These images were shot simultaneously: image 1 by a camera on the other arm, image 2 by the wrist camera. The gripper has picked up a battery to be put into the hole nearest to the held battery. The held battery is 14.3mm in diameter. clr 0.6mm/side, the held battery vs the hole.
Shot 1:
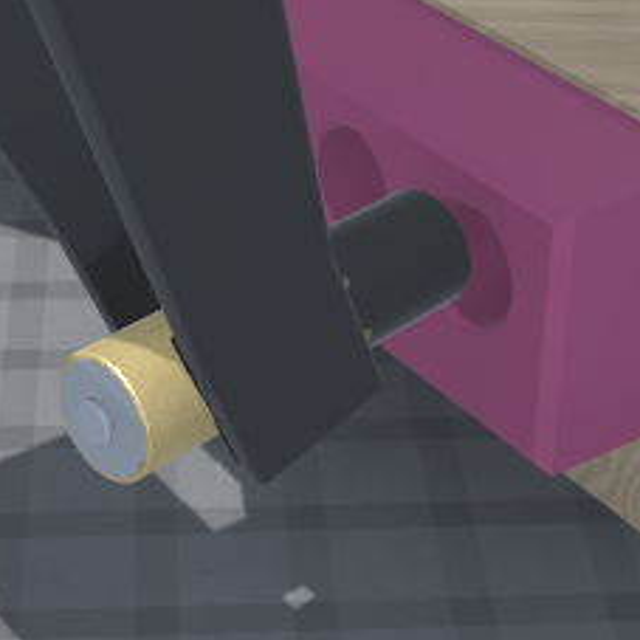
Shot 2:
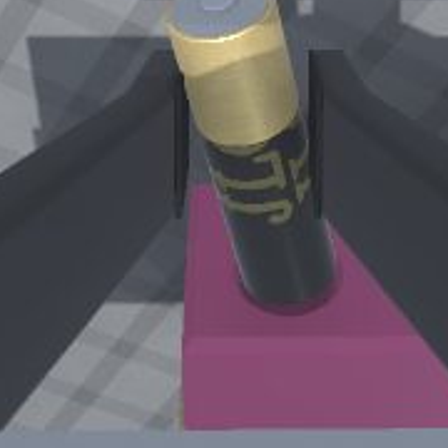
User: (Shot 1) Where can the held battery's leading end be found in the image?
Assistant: [425, 245]
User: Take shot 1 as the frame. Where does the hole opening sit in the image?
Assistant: [465, 266]
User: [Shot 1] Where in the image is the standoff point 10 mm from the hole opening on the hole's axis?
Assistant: [399, 290]
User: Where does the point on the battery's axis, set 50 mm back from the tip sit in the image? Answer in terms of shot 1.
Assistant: [100, 419]
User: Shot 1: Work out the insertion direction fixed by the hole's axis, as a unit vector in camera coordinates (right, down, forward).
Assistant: [0.81, -0.22, 0.54]
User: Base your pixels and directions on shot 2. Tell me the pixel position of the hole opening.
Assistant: [288, 272]
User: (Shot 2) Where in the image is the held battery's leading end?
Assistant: [289, 269]
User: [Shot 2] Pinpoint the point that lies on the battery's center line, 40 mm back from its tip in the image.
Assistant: [235, 65]
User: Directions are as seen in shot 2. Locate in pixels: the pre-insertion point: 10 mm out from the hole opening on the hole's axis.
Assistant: [289, 227]
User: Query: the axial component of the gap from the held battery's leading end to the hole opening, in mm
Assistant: 6.4 mm
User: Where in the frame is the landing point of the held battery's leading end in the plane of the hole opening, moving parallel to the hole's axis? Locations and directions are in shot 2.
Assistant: [288, 297]
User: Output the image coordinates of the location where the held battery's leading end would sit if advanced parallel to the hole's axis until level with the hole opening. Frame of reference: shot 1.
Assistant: [468, 230]
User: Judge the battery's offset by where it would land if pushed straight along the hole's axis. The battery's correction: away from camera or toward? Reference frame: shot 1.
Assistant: Away from the camera.
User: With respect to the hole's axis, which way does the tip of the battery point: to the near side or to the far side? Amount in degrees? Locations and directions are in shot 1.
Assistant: Far side, 9.0°
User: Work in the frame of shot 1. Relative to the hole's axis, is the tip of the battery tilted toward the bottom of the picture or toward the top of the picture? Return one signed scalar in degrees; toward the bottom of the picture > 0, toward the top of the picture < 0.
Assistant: -6.9
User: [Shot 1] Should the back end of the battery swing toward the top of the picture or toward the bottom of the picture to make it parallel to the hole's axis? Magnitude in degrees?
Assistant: Up, 6.9°
